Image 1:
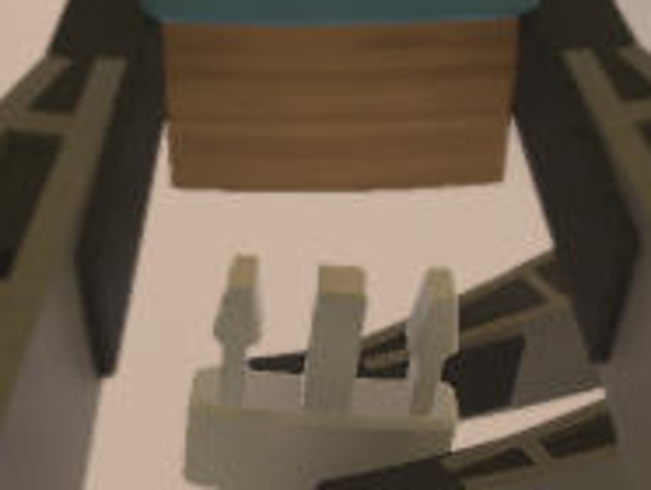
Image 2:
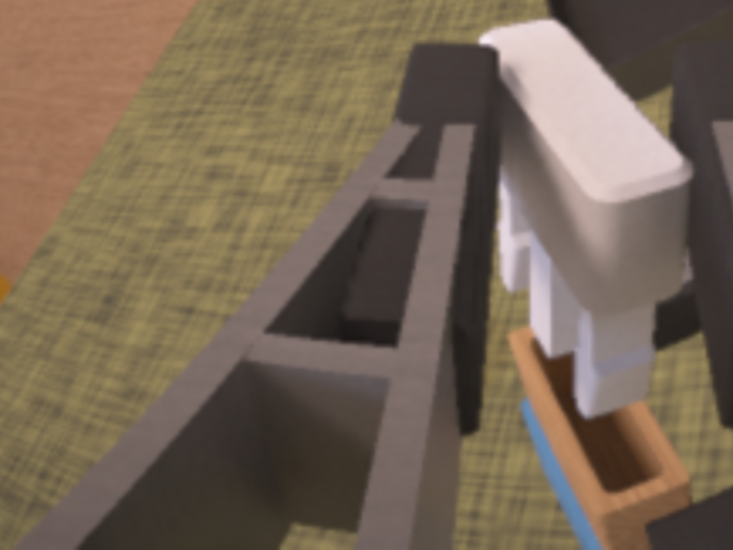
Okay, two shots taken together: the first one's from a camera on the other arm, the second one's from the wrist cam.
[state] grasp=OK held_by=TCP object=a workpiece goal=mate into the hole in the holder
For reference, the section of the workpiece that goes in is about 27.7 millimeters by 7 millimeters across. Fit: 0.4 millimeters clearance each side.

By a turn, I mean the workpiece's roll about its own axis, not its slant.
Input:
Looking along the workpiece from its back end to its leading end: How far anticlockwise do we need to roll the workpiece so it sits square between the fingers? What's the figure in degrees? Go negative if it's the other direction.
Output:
-22
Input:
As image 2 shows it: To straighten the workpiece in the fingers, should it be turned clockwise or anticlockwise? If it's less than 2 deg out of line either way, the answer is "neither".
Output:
clockwise
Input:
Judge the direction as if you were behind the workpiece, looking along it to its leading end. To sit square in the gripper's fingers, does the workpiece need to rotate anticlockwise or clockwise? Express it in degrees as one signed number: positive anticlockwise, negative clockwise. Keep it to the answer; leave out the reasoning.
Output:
-22
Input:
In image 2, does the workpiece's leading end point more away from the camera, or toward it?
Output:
away
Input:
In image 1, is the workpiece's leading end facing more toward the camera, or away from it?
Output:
toward
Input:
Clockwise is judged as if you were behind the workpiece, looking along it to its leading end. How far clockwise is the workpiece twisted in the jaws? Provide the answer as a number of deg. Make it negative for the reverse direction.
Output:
-22
